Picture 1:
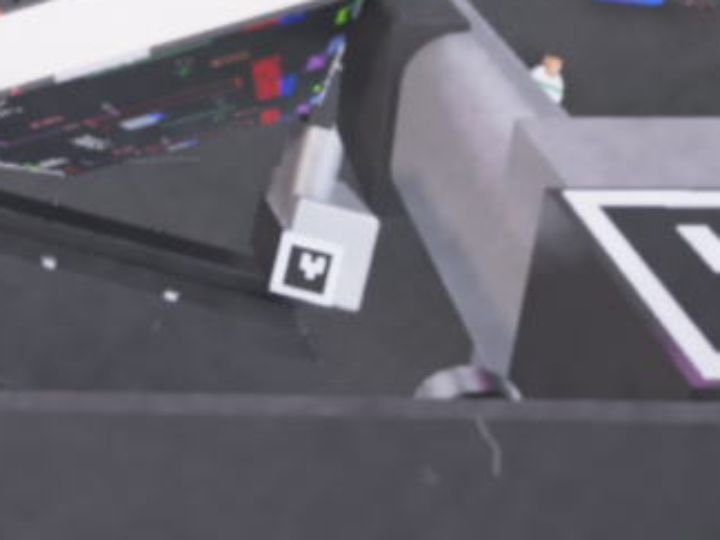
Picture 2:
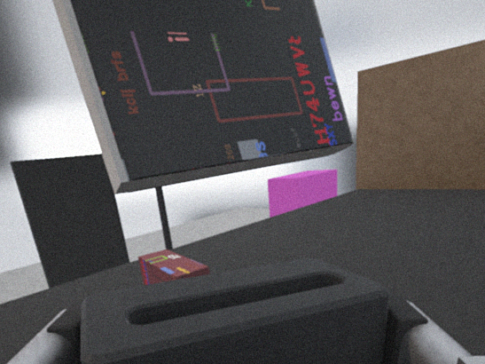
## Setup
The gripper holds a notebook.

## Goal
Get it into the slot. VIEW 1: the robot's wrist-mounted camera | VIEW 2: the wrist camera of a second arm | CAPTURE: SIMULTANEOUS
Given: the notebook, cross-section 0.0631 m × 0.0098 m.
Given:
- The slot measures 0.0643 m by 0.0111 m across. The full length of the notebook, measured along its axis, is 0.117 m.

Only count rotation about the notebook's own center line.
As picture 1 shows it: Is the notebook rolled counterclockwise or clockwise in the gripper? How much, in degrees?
14 degrees counterclockwise
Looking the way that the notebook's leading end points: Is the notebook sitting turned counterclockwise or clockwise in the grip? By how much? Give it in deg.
14 degrees counterclockwise
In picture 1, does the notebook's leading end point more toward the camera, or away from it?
Away
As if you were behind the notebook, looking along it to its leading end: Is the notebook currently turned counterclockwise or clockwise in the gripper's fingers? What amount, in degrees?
14 degrees counterclockwise
